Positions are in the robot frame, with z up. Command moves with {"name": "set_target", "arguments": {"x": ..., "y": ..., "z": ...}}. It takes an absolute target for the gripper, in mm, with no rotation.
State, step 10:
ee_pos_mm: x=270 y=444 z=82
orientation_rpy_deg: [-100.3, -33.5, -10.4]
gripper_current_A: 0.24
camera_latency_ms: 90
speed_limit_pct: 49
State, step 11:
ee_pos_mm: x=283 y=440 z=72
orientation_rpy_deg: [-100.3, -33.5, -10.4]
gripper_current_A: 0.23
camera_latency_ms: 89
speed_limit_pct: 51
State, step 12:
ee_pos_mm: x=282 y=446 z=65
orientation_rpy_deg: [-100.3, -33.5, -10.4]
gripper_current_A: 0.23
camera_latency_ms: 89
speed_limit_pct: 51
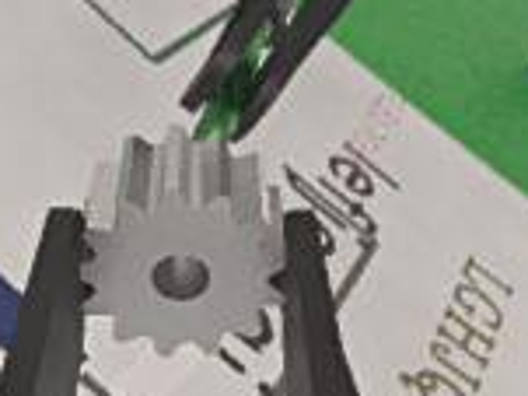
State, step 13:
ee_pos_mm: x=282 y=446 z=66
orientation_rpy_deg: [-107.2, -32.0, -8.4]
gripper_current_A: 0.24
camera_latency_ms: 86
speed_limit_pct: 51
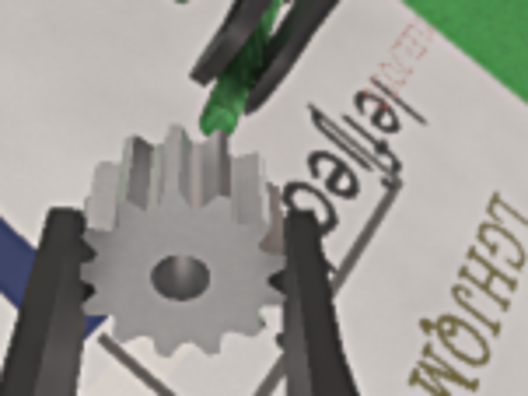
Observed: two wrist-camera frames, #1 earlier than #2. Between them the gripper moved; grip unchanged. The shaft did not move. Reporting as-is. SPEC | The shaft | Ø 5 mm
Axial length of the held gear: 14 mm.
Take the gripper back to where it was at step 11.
{"name": "set_target", "arguments": {"x": 283, "y": 440, "z": 72}}

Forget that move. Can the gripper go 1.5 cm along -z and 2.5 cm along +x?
{"name": "set_target", "arguments": {"x": 307, "y": 446, "z": 51}}
